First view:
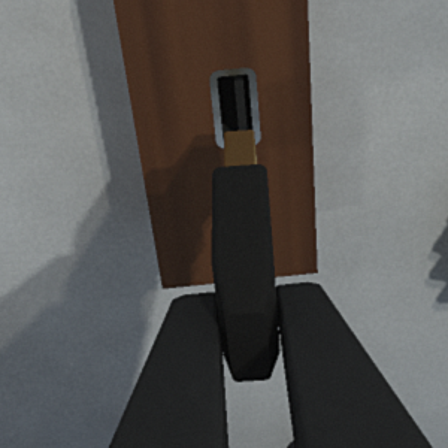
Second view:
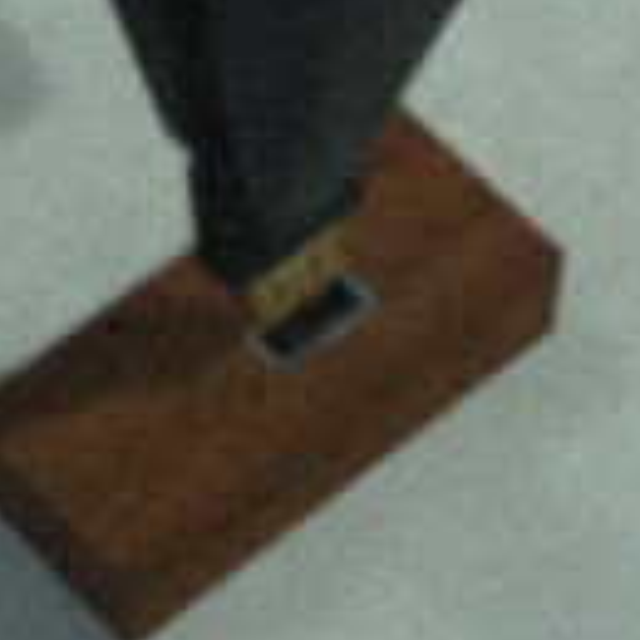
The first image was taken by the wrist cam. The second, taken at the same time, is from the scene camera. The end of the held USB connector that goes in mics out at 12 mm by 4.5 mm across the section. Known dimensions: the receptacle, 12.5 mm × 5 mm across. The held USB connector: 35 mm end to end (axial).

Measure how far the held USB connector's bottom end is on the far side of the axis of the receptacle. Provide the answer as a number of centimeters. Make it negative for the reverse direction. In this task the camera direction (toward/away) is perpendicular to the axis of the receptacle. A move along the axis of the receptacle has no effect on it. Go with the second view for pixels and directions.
-0.26
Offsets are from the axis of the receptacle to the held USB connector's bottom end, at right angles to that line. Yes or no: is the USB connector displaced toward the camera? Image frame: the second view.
Yes
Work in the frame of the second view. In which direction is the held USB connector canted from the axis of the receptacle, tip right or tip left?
right
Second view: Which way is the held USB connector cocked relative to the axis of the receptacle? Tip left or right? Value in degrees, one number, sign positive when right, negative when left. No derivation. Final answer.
4
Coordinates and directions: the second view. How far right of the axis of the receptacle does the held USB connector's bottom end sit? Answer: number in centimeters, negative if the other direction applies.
-0.27
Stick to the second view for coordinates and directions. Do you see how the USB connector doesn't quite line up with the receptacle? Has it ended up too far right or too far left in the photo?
It's ended up too far left.
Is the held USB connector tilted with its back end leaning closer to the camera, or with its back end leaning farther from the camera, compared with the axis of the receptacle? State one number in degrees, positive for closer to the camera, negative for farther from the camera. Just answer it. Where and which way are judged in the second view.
0
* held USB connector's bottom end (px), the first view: [241, 161]
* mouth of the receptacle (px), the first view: [235, 109]
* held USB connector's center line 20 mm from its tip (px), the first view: [245, 256]
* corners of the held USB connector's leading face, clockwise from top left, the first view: [223, 131], [254, 128], [259, 190], [230, 192]
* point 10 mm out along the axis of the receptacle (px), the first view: [239, 144]
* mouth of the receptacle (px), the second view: [310, 319]
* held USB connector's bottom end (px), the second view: [286, 292]
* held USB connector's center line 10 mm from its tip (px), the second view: [282, 241]
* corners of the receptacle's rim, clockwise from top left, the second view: [253, 335], [336, 274], [366, 302], [283, 364]
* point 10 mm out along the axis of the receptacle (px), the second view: [311, 269]
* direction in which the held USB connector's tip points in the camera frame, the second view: [0.05, 0.58, 0.82]
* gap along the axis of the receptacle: 0.92 cm
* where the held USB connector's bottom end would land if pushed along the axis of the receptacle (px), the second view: [286, 338]
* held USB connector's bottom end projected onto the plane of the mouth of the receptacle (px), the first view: [238, 128]
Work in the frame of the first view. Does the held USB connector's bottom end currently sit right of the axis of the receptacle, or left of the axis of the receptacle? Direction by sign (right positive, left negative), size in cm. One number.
0.01
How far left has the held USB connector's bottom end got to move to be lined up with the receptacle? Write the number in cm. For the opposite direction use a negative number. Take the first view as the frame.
0.01
